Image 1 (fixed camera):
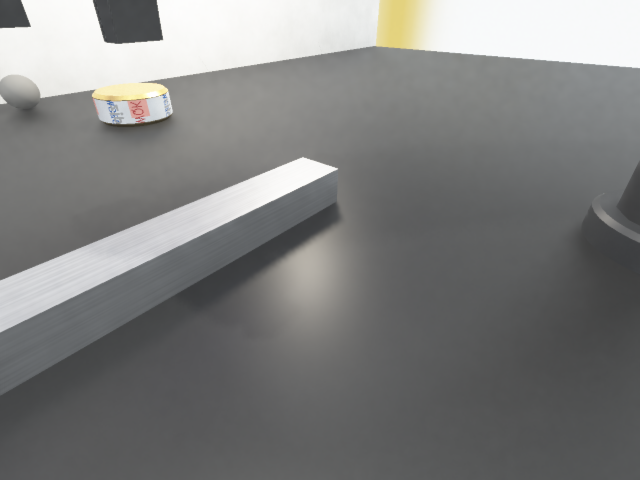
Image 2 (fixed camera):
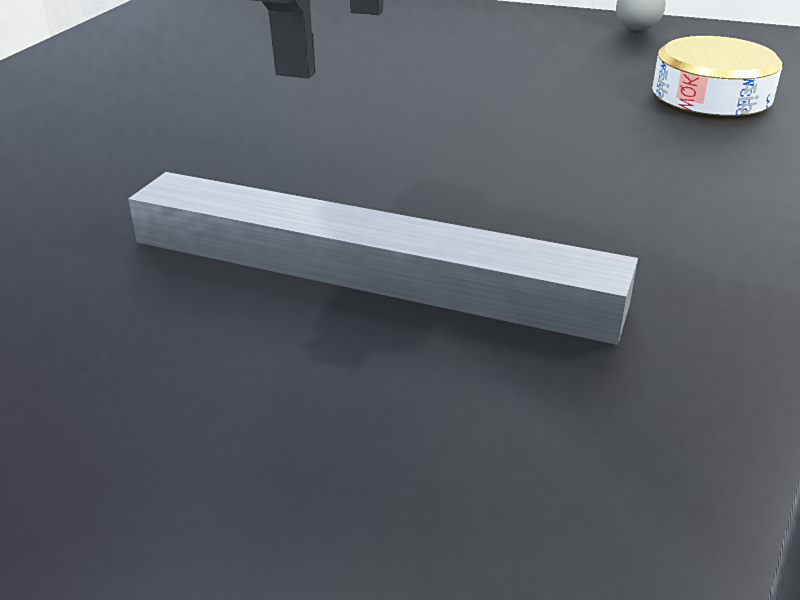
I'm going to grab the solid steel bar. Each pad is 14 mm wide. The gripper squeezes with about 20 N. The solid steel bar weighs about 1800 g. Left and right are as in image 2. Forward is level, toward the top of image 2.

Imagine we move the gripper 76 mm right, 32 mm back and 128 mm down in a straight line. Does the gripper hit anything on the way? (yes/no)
yes
